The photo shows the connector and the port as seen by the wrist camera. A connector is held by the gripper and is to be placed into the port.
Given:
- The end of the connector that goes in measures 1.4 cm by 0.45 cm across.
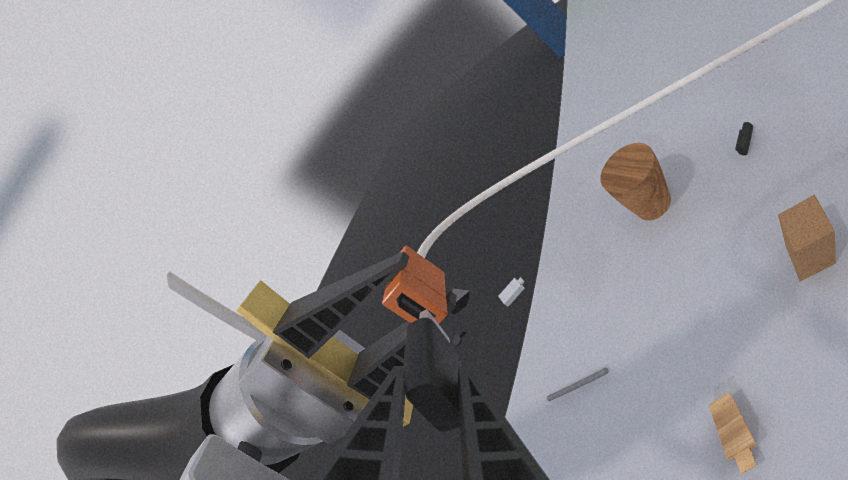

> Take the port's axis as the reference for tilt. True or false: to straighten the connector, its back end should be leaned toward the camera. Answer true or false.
true

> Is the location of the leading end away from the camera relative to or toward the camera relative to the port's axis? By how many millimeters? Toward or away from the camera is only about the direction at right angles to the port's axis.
away, 2 mm

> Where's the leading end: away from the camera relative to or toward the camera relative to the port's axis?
away

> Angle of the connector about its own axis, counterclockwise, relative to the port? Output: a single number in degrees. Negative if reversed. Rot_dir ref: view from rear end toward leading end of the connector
-20.3

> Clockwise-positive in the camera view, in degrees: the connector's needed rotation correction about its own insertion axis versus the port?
-20.3°

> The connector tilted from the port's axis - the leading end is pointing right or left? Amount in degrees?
left, 1.3 degrees

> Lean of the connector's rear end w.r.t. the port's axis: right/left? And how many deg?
right, 1.3 degrees

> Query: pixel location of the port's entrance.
[414, 309]

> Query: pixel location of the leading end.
[432, 326]

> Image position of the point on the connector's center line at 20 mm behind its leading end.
[434, 366]

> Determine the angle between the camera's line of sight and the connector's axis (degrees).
35.1 degrees

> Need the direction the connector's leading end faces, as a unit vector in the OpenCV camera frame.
[-0.01, -0.36, 0.93]

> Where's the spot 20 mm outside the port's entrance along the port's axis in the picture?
[412, 343]

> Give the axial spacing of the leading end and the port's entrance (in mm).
8 mm

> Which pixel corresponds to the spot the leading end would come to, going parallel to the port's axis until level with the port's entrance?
[432, 314]

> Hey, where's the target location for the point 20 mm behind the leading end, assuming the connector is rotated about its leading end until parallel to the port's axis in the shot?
[433, 364]

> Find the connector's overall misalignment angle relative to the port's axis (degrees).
2.4 degrees
